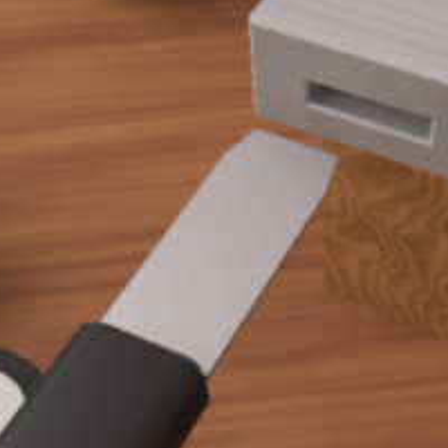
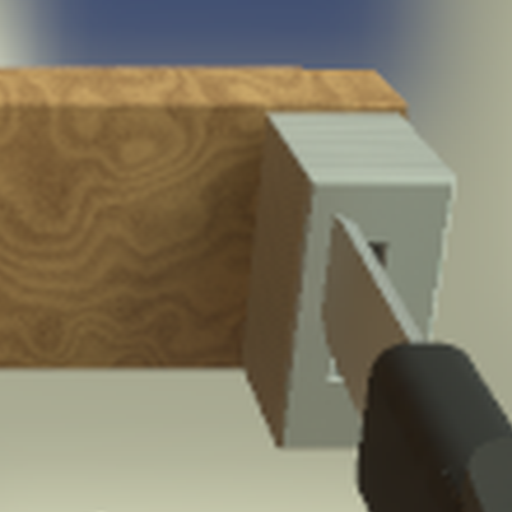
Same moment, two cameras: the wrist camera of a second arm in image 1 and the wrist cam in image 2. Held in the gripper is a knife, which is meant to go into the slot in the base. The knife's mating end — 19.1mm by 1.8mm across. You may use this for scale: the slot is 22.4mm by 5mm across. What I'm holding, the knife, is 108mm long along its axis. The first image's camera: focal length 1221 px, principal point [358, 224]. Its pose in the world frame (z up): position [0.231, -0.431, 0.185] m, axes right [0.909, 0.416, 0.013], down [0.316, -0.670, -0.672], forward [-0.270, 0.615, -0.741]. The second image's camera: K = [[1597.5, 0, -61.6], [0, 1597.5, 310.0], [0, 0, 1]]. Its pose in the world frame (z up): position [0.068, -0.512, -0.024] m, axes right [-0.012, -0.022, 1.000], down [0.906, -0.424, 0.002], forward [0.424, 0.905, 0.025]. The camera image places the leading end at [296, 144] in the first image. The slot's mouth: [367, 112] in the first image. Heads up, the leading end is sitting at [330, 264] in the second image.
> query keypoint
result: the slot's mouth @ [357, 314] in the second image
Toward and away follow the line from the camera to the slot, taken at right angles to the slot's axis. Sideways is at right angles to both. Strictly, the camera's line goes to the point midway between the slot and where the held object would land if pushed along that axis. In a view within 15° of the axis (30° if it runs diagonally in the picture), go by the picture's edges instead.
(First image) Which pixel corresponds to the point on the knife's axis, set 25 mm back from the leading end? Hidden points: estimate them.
[225, 248]
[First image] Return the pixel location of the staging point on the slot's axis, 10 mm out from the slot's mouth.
[342, 150]
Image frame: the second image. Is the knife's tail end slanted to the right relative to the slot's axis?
No
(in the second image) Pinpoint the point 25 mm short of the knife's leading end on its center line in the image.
[367, 337]
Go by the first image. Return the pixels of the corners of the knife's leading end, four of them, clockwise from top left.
[255, 128], [338, 157], [338, 160], [256, 132]
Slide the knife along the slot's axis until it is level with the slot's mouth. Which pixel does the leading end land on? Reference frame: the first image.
[311, 124]
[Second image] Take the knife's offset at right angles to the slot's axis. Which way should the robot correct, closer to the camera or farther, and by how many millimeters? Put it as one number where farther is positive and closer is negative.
+13 mm
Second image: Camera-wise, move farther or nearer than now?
Farther
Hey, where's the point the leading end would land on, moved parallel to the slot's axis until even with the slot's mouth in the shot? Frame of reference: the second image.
[320, 249]
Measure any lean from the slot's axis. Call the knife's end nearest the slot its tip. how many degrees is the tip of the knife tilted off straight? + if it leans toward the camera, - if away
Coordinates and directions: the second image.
-2°
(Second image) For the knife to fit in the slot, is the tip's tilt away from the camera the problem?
Yes
